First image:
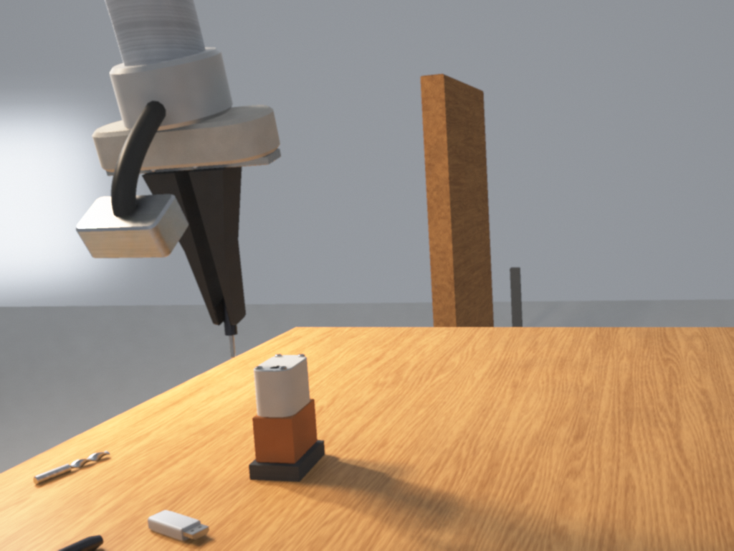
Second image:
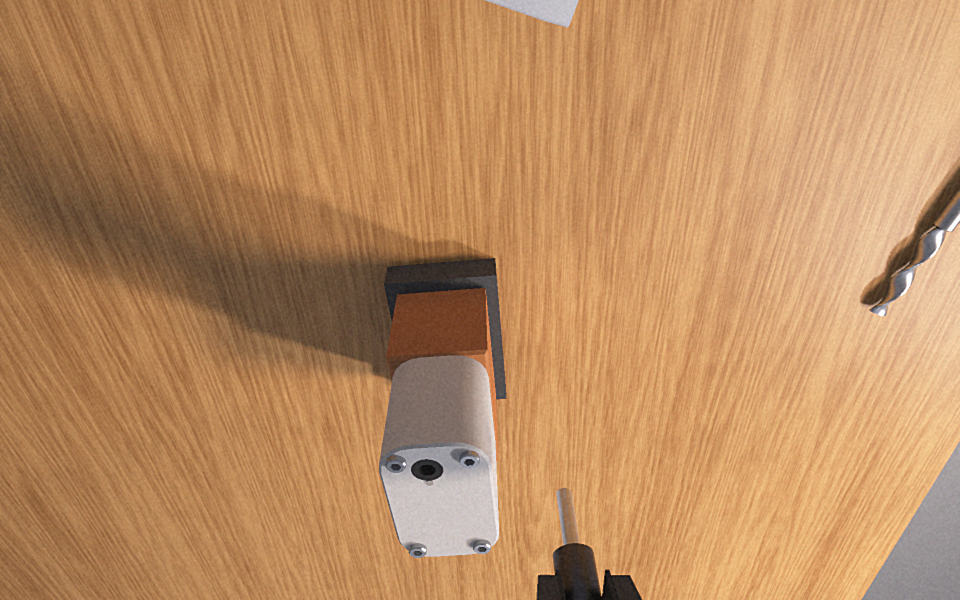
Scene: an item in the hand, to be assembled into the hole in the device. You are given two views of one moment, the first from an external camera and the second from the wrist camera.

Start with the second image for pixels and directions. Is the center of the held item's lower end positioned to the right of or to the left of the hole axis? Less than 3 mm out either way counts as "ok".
right
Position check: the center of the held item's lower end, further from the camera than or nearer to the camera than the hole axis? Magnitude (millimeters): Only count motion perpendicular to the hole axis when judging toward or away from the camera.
1.9 mm further
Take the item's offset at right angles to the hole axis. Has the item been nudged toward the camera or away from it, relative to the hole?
Away from it
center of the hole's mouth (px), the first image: [275, 367]
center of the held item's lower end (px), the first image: [233, 357]
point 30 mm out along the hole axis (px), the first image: [272, 327]
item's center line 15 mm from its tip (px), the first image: [231, 338]
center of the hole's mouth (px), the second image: [427, 470]
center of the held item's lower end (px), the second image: [563, 491]
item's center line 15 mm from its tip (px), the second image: [571, 543]
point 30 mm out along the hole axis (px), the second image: [419, 577]
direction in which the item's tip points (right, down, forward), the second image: [-0.01, -0.58, 0.82]
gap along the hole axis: 6.7 mm
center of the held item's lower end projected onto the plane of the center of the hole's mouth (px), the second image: [560, 470]
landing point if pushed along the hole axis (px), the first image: [233, 366]
